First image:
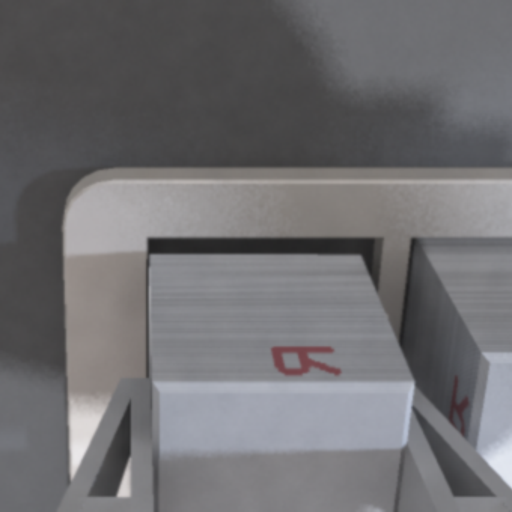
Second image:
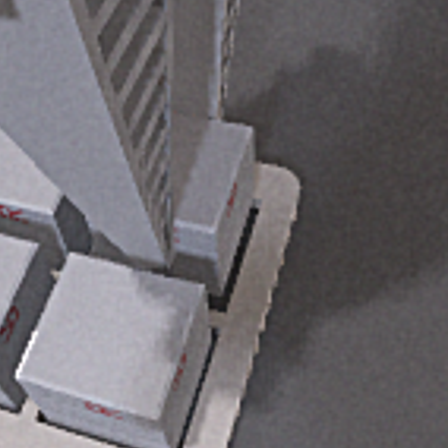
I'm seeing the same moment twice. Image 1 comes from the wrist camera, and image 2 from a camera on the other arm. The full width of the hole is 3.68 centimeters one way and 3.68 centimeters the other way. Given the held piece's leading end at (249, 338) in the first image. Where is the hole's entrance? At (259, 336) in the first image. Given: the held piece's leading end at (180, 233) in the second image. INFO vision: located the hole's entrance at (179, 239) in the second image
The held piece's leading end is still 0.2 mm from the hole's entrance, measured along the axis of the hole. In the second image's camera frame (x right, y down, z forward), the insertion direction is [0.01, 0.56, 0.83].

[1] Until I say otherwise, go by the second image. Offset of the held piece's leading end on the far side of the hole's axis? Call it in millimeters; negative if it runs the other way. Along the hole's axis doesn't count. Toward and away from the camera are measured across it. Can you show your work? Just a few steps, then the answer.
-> The second image: leading end at (180, 233), hole at (179, 239)
The first image: leading end at (249, 338), hole at (259, 336)
Let g be the gap along the axis, d the offset away from the second image's camera, and s the offset to the right in the second image
s ≈ 0.4 mm
In the second image it looks 1.5 mm out along the axis: 0.55 g + 0.84 d = 1.5
In the first image it looks -1.7 mm across the axis (right is positive): -0.97 d - 0.23 s = -1.7
Solving: g = 0.2 mm, d = 1.7 mm
=> 1.7
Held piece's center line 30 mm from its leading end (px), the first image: (276, 484)
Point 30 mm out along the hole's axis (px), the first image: (289, 480)
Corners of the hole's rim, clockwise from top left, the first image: (146, 236), (383, 236), (363, 427), (145, 427)
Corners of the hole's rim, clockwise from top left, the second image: (139, 173), (262, 199), (226, 313), (92, 280)
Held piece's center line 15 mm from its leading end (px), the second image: (175, 200)
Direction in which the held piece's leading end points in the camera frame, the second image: [0.01, 0.57, 0.82]
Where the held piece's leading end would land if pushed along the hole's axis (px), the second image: (180, 233)
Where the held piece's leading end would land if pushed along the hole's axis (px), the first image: (249, 337)
